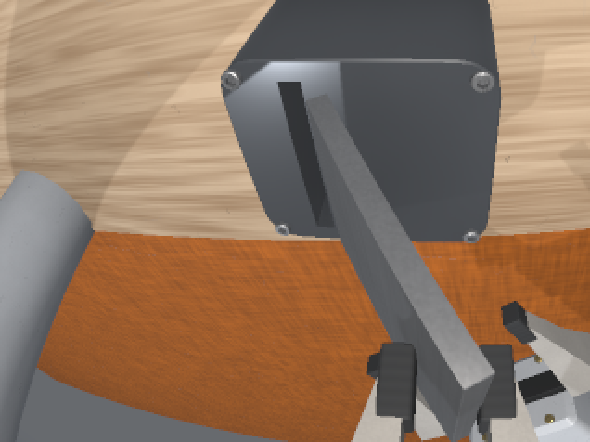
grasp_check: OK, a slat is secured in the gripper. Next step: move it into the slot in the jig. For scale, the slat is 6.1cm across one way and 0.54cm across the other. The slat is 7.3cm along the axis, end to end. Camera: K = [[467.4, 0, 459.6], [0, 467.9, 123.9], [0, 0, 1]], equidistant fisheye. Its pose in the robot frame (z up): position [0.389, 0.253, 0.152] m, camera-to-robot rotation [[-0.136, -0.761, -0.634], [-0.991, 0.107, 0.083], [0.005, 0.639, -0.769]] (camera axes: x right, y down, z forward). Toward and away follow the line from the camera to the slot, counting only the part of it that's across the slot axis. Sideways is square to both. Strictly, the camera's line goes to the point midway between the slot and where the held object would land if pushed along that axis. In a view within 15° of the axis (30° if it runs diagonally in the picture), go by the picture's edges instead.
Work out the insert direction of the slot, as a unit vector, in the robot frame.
[0.00, 0.00, -1.00]
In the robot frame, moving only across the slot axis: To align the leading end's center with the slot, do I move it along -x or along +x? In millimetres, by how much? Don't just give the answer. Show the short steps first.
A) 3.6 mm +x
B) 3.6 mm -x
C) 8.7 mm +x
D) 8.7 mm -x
Move right ≈ -8.5 mm, along [-0.51, -0.86, 0.00]
Move to the far side ≈ 9.2 mm, along [-0.86, 0.51, 0.00]
x: -8.5 × -0.51 + 9.2 × -0.86 = -3.6 mm
So: B
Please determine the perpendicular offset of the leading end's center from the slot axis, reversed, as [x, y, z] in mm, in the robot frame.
[-3.6, 12.0, 0.0]
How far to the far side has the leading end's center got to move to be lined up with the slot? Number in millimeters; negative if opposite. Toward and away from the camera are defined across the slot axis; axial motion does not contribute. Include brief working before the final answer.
Leading end at x=334, y=180, slot at x=308, y=165
Gap along the axis ≈ 11.1 mm
Pushed straight in, it lands at x=341, y=153
Its miss has a component of 20.8 px to the near side
Scale that way ≈ 2.26 px/mm
Offset = 20.8 / 2.26 = 9.2 mm
So: +9.2
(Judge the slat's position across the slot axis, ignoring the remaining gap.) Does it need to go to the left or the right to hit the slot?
left
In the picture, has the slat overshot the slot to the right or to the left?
It has overshot to the right.
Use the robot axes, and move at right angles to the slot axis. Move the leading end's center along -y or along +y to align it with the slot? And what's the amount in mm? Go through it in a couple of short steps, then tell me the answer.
Move right ≈ -8.5 mm, along [-0.51, -0.86, 0.00]
Move to the far side ≈ 9.2 mm, along [-0.86, 0.51, 0.00]
y: -8.5 × -0.86 + 9.2 × 0.51 = 12.0 mm
So: +y, 12.0 mm
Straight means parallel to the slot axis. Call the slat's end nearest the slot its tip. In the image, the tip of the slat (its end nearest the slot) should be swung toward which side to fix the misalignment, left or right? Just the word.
right
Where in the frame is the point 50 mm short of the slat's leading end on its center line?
x=414, y=331
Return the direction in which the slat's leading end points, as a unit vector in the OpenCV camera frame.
[-0.50, -0.61, 0.62]
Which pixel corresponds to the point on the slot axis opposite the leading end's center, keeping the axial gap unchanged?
x=300, y=191
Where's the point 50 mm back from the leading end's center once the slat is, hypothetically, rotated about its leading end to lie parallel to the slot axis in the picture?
x=297, y=345
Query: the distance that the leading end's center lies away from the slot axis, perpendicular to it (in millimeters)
12.5 mm
